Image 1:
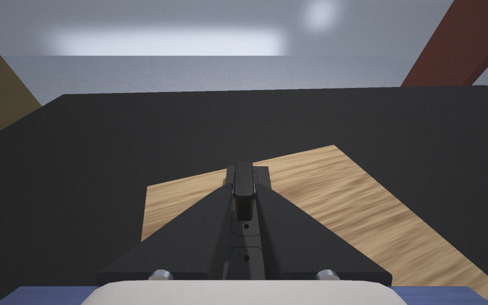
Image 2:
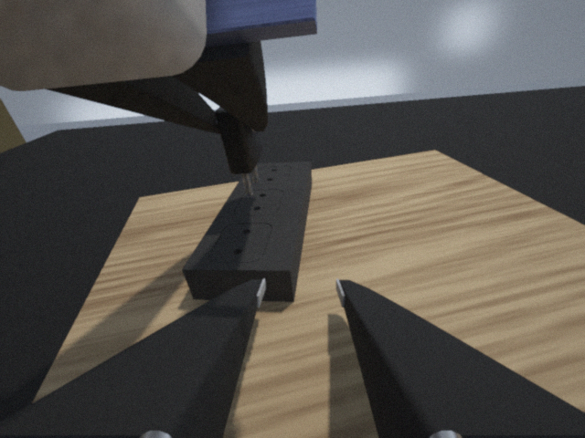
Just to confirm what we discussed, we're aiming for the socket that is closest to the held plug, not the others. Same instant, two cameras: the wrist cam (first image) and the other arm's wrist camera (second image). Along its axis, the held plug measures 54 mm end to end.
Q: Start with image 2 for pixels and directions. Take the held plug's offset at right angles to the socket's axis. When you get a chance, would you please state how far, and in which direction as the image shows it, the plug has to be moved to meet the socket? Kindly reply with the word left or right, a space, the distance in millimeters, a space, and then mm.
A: right 3 mm
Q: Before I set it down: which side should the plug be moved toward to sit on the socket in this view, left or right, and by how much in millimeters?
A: Right, 3 millimeters
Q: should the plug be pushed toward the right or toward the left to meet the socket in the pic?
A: toward the right
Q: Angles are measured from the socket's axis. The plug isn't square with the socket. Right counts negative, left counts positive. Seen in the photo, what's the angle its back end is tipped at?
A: 2°
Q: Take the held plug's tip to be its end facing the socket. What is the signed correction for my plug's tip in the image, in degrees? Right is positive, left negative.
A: -2°
